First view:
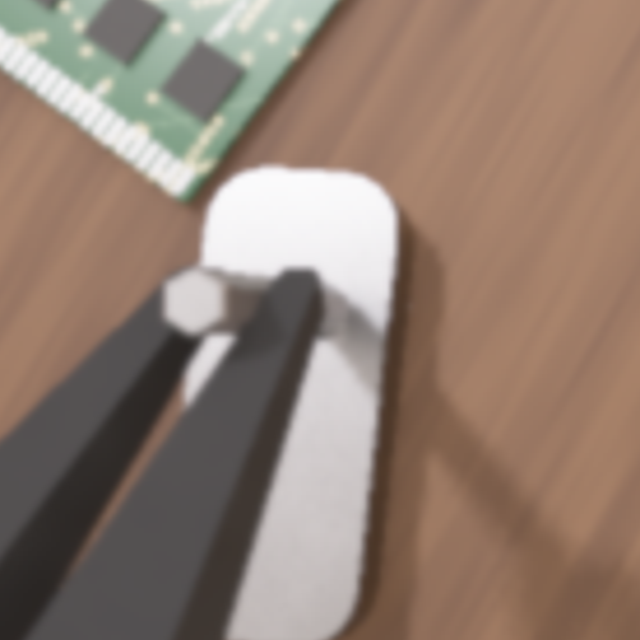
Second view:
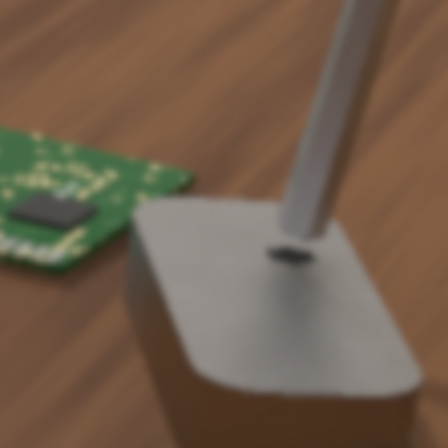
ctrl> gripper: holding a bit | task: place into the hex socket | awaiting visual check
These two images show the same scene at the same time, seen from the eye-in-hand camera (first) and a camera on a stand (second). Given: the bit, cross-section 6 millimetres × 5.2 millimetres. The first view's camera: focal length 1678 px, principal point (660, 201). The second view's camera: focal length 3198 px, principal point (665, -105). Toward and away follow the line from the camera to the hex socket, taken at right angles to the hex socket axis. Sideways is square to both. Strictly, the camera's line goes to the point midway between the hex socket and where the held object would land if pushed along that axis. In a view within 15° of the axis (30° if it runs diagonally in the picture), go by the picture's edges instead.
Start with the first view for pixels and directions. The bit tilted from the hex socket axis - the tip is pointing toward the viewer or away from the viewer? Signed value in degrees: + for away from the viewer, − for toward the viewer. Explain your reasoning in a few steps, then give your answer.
Tip at (326, 305)
50 mm back along its center line: (233, 303)
If it were straight, that would be at (170, 239)
The difference has a component of 80.0 px toward the viewer
At about 10.14 px/mm, that's 80.0 / 10.14 = 7.9 mm
Its rear end leans asin(7.9 / 50) = 9° that way, so its tip points away from the viewer
Answer: 9

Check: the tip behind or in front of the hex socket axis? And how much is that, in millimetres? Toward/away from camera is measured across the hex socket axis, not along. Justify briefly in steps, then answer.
The first view: tip at (326, 305), hex socket at (325, 316)
The second view: tip at (299, 231), hex socket at (291, 255)
Let g be the gap along the axis, d the offset away from the first view's camera, and s the offset downward in the first view
s ≈ -1.3 mm
In the first view it looks 0.3 mm out along the axis: 0.31 g + 0.95 d + 0.01 s = 0.3
In the second view it looks 2.9 mm out along the axis: 0.94 g + 0.03 d - 0.34 s = 2.9
Solving: g = 2.6 mm, d = -0.5 mm
Answer: In front, 0.5 mm

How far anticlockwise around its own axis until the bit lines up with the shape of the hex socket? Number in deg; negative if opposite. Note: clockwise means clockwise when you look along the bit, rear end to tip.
-3

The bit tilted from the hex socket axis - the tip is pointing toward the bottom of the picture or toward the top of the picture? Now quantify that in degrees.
Up, 4°

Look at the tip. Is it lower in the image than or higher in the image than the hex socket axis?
Higher

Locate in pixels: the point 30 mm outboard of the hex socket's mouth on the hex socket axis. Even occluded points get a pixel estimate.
(242, 283)

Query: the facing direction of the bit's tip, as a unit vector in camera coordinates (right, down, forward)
[-0.02, 0.07, 1.00]

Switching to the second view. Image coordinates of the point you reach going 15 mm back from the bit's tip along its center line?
(337, 114)

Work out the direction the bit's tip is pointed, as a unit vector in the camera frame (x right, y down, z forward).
[-0.31, 0.91, 0.27]

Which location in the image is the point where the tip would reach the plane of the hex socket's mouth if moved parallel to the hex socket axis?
(296, 252)

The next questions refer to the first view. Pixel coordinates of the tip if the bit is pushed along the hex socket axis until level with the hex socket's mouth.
(332, 308)

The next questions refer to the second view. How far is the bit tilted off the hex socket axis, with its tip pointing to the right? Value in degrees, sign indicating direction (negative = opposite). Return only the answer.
-9

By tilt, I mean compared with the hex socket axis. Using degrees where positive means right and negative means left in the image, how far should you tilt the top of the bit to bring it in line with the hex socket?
-9°
